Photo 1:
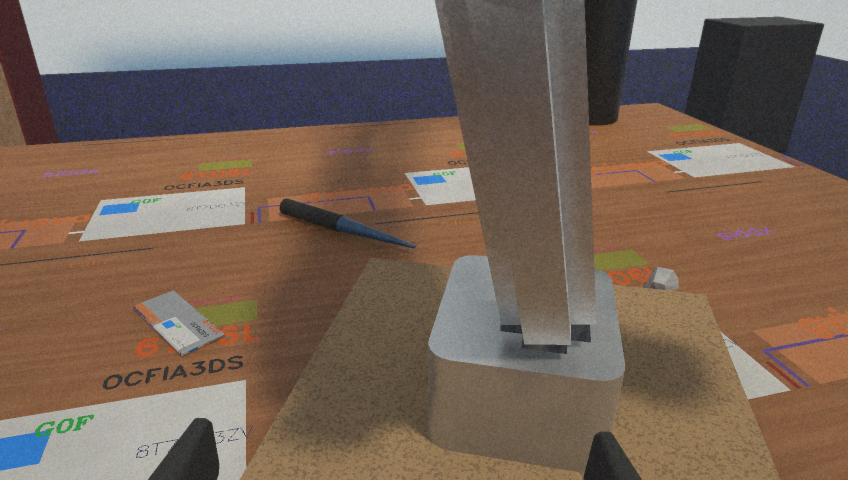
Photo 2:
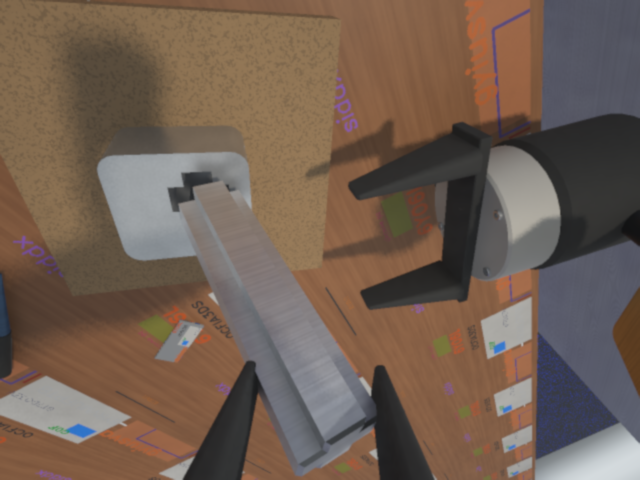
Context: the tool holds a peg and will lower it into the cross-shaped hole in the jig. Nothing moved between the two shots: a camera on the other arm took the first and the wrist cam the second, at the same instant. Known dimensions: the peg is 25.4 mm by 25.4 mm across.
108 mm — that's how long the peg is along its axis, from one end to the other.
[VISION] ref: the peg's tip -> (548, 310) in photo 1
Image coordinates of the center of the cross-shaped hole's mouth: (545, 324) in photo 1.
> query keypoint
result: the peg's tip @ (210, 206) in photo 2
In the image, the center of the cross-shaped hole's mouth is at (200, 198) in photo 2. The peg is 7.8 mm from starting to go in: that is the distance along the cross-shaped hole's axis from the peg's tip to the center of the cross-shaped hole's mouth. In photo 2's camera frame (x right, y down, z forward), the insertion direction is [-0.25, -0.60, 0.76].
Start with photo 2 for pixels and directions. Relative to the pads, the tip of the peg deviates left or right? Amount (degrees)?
left, 31.4°
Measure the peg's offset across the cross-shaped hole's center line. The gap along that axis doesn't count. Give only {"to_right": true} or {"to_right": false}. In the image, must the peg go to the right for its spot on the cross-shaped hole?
{"to_right": false}
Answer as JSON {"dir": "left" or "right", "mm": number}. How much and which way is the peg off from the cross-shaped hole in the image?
{"dir": "right", "mm": 4.1}
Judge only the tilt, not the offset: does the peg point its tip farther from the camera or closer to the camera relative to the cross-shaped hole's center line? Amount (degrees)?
closer, 7.3°
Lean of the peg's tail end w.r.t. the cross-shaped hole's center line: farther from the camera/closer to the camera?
farther
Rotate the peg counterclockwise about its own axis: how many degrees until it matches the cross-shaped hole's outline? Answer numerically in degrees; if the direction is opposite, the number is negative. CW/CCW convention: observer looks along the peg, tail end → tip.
-0.4
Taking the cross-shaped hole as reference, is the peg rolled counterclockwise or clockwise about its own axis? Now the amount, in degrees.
counterclockwise, 0.4°
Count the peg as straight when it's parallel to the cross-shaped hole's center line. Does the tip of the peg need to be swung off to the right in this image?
Yes.
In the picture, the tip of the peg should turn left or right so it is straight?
right
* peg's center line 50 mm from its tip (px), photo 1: (531, 167)
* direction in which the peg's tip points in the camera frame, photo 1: [0.21, 0.73, 0.65]
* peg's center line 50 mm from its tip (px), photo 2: (255, 290)
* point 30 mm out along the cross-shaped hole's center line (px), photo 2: (198, 236)
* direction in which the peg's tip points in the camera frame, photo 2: [-0.51, -0.67, 0.54]
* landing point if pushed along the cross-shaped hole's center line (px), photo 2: (210, 197)
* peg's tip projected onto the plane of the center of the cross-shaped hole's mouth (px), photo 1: (545, 332)
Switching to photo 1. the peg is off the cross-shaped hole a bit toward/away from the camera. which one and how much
toward, 4.1 mm
